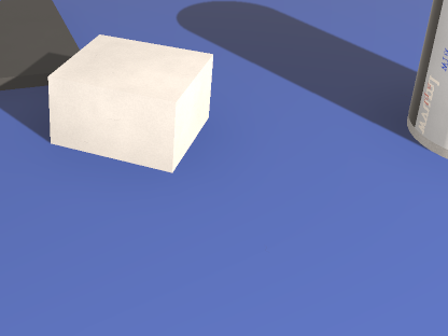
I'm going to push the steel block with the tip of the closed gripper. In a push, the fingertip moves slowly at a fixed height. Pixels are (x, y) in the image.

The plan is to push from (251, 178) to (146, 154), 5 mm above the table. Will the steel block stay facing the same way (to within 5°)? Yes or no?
No
